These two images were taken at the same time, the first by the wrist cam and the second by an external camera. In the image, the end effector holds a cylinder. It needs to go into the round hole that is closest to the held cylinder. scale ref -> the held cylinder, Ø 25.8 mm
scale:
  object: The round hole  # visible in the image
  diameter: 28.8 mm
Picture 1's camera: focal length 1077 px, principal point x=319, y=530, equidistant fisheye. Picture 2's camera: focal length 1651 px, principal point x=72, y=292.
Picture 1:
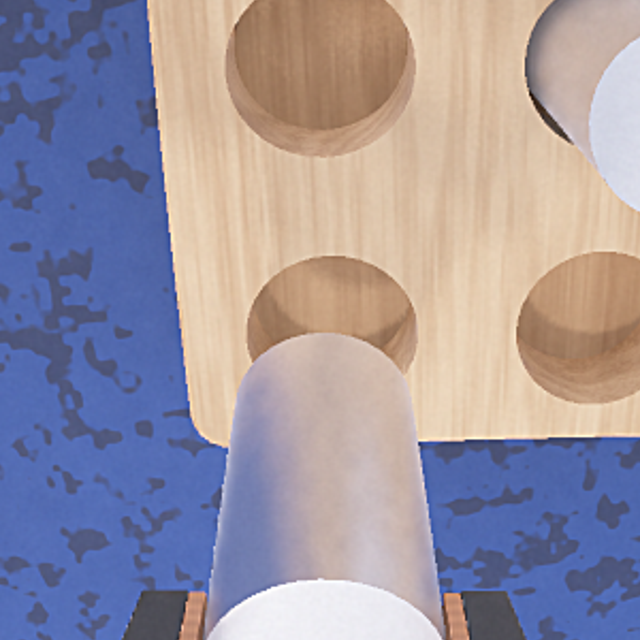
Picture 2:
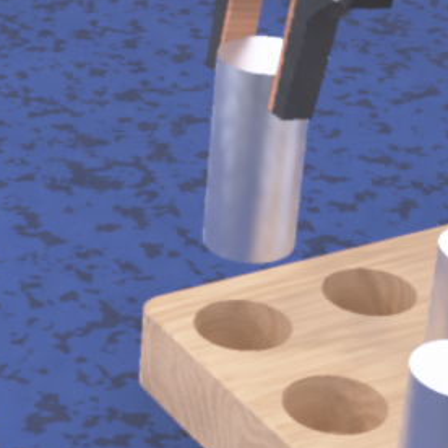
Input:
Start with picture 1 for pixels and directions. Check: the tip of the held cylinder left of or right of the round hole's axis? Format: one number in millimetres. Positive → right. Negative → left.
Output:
-1.4
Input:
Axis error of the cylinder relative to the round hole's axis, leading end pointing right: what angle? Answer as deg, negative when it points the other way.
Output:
0
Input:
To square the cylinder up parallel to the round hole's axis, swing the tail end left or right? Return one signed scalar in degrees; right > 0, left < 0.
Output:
0
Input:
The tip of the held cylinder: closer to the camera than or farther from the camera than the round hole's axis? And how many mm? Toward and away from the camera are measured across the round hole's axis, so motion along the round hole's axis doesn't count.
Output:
0.0 mm
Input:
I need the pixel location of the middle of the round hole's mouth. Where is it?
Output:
x=332, y=336
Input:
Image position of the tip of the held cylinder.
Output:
x=323, y=413
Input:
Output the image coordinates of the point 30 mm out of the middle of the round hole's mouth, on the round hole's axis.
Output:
x=333, y=424
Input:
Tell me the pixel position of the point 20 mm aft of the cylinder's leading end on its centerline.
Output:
x=323, y=488
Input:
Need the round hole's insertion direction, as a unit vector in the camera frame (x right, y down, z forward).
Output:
[0.01, -0.58, 0.82]
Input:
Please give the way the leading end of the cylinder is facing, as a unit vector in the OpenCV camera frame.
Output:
[0.00, -0.58, 0.82]
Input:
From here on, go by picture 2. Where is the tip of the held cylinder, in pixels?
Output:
x=248, y=240
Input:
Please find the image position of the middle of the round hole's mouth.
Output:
x=242, y=324
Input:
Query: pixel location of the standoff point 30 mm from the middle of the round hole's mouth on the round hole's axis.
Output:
x=251, y=232
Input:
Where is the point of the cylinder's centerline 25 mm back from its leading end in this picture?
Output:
x=255, y=160
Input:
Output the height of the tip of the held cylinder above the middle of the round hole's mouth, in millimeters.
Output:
26.8
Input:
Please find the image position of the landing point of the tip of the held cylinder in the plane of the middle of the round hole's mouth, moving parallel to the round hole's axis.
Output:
x=240, y=322
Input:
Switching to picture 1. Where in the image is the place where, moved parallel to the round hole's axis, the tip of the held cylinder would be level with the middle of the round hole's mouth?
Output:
x=324, y=336
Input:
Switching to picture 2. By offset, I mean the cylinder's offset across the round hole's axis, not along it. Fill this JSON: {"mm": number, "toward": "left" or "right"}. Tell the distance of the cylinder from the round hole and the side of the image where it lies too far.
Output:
{"mm": 0.7, "toward": "left"}
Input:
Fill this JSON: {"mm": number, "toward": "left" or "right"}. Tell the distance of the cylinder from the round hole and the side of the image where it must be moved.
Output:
{"mm": 0.7, "toward": "right"}
